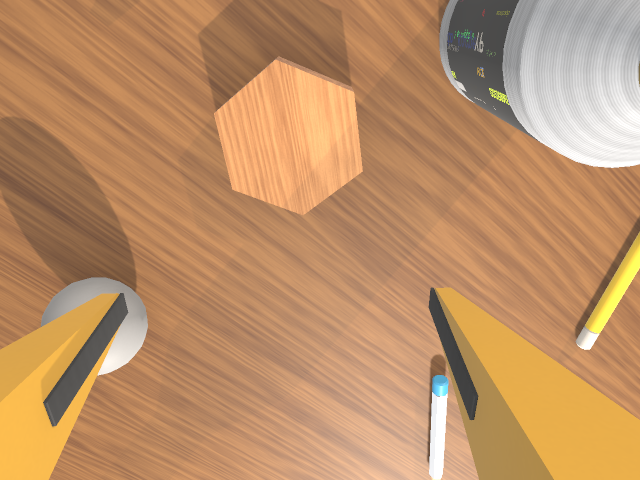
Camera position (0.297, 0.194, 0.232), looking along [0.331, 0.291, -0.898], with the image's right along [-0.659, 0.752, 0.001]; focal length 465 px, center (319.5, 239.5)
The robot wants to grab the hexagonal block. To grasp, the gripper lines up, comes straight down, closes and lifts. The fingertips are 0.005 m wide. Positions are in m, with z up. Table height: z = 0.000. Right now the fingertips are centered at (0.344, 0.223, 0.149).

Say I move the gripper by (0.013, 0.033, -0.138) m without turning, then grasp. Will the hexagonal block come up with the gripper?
No

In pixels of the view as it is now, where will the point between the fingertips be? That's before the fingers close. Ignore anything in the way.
(333, 200)

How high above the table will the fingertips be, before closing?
0.011 m

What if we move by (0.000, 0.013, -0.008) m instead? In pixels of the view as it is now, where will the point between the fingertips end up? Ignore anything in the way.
(324, 311)

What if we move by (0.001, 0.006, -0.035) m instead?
(302, 243)

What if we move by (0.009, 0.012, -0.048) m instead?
(302, 255)

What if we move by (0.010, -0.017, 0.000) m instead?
(181, 285)

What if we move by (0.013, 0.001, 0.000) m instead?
(245, 339)

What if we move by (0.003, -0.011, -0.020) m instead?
(241, 237)

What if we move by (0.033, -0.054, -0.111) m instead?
(147, 129)
